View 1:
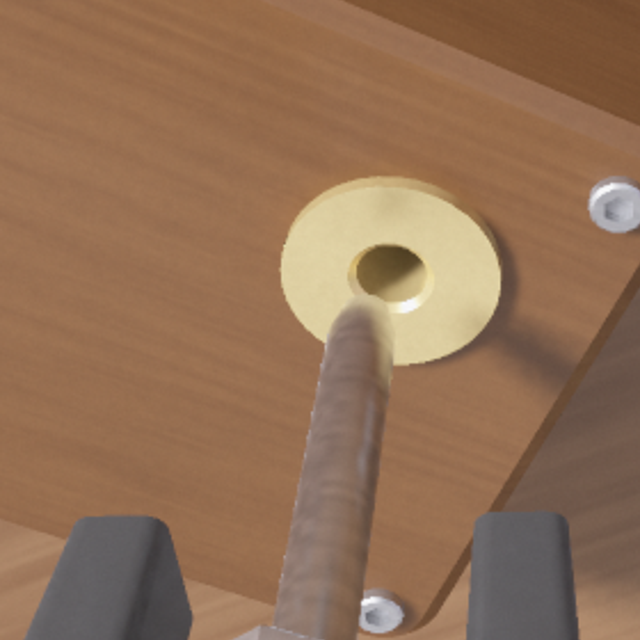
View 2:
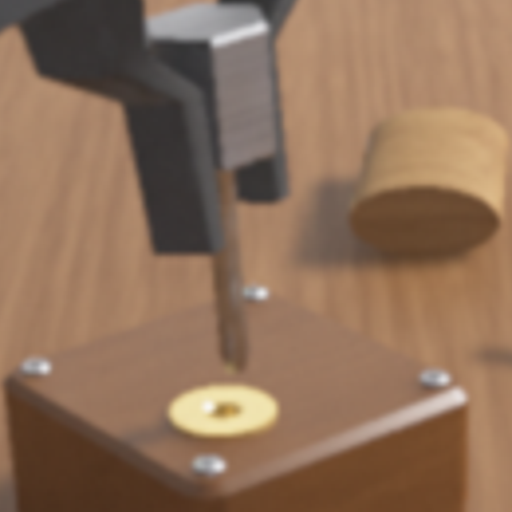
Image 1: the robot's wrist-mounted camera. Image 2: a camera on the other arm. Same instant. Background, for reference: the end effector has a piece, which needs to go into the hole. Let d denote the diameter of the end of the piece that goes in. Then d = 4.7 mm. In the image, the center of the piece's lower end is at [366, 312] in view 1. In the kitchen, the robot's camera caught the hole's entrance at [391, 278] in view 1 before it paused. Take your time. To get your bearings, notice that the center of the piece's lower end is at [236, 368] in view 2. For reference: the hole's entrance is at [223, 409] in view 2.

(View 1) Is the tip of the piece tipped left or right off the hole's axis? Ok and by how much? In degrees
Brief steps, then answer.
Tip at [366, 312]
20 mm back along its center line: [331, 531]
If it were straight, that would be at [322, 522]
The difference has a component of 10.2 px right
At about 17.35 px/mm, that's 10.2 / 17.35 = 0.6 mm
Its tail end leans asin(0.6 / 20) = 2° that way, so its tip points left
Answer: Left, 2°
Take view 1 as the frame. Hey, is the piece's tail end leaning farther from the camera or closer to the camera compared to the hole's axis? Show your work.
If it were straight, the piece would be seen about 38° from end-on
It's seen about 40° from end-on
Its tail end leans 40 - 38 = 2° farther from the camera, so its tip points closer to the camera
Answer: Farther
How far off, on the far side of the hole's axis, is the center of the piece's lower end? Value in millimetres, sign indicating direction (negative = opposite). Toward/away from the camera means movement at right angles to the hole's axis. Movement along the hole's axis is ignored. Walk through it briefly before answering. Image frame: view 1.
View 1: tip at [366, 312], hole at [391, 278]
View 2: tip at [236, 368], hole at [223, 409]
Let g be the gap along the axis, d the offset away from view 1's camera, and s the offset to the right in view 1
s ≈ -1.3 mm
In view 1 it looks 2.6 mm out along the axis: 0.6 g + 0.8 d + 0.01 s = 2.6
In view 2 it looks 6.1 mm out along the axis: 0.9 g + 0.28 d - 0.32 s = 6.1
Solving: g = 6.9 mm, d = -1.9 mm
Answer: -1.9
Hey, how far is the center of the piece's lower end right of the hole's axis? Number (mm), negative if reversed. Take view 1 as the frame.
-1.3
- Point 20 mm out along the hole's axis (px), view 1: [355, 467]
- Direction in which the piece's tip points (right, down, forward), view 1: [-0.04, -0.54, 0.84]
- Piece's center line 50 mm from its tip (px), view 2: [205, 38]
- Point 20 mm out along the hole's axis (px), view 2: [216, 287]
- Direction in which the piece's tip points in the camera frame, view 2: [0.07, 0.81, 0.58]
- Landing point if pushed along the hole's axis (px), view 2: [238, 410]
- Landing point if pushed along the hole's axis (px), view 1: [378, 254]
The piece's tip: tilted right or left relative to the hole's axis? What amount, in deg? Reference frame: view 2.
Right, 2°
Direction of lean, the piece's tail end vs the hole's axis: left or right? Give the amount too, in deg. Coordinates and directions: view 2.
Left, 2°
